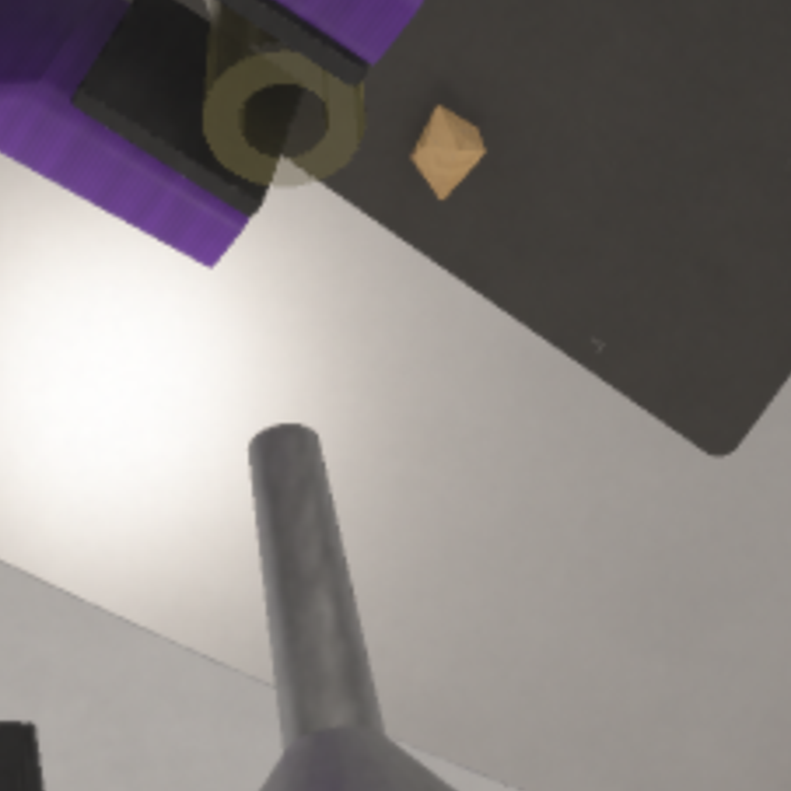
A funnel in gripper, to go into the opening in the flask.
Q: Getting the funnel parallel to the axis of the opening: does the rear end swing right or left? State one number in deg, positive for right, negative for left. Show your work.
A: Leading end at (283, 445)
20 mm back along its center line: (327, 702)
If it were straight, that would be at (283, 683)
The difference has a component of 44.1 px right
At about 16.58 px/mm, that's 44.1 / 16.58 = 2.7 mm
Its rear end leans asin(2.7 / 20) = 8° that way, so its leading end points left
Answer: -8
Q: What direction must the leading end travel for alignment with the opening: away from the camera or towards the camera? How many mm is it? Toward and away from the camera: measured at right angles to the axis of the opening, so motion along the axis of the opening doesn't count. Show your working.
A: Leading end at (283, 445), opening at (284, 121)
Gap along the axis ≈ 42.5 mm
Pushed straight in, it lands at (283, 106)
Its miss has a component of 14.7 px towards the camera
Scale that way ≈ 9.12 px/mm
Offset = 14.7 / 9.12 = 1.6 mm
Answer: away, 1.6 mm
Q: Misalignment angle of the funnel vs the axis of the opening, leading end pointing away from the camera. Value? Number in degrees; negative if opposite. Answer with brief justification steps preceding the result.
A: If it were straight, the funnel would be seen about 46° from end-on
It's seen about 54° from end-on
Its rear end leans 54 - 46 = 8° away from the camera, so its leading end points towards the camera
Answer: -8
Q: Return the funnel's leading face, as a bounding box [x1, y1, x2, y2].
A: [247, 423, 319, 467]
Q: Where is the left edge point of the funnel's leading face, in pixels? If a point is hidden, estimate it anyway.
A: (247, 449)
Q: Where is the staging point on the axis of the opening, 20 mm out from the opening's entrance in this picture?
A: (284, 258)
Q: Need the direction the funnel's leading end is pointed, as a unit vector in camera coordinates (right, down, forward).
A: [-0.13, -0.67, 0.73]
